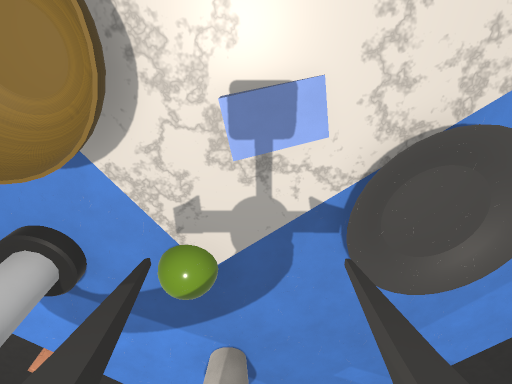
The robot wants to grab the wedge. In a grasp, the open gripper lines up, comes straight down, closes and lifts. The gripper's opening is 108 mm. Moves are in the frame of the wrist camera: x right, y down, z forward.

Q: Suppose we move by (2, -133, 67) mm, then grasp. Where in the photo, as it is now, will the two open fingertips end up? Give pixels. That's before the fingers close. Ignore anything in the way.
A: (187, 74) and (319, 77)

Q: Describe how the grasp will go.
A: The fingers miss it, and close on air.

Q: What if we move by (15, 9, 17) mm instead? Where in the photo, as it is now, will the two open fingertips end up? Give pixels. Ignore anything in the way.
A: (186, 268) and (359, 268)

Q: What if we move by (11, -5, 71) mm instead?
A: (198, 231) and (328, 232)
